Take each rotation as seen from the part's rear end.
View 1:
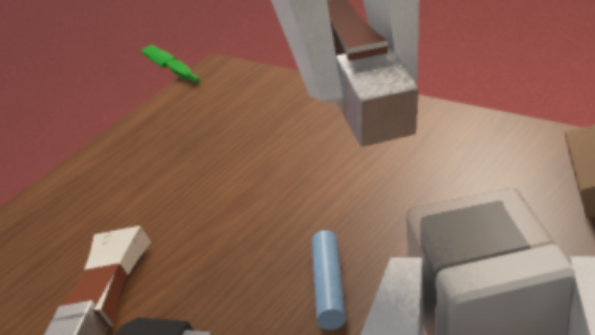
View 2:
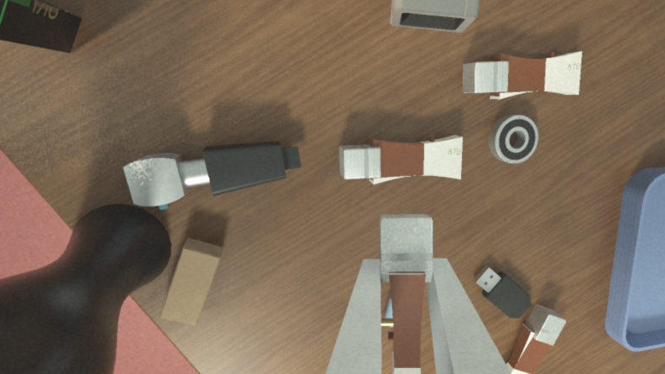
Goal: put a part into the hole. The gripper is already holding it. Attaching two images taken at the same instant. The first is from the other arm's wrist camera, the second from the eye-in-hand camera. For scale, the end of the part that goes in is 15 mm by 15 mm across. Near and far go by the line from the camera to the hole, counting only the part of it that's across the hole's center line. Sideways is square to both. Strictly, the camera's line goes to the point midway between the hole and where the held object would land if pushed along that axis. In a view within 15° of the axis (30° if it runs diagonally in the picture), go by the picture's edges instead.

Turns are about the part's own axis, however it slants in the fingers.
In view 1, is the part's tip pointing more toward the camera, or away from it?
Toward
